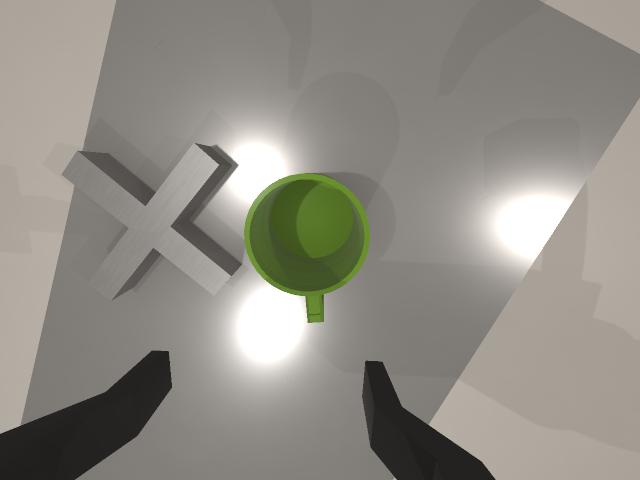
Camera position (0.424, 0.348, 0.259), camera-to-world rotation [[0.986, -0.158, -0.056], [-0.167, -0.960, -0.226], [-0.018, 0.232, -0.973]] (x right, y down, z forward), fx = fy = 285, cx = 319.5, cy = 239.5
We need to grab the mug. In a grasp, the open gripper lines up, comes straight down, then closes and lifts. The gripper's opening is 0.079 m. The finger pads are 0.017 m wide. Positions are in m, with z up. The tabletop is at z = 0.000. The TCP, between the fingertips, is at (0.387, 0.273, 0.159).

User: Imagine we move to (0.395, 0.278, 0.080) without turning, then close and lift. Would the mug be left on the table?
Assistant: Yes

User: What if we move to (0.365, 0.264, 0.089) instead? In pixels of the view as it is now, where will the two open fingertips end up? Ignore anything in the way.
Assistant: (197, 315) and (317, 320)

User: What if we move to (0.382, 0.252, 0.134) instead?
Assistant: (197, 374) and (353, 381)

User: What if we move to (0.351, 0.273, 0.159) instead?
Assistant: (86, 381) and (275, 390)

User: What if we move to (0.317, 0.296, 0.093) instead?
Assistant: (108, 284) and (234, 289)
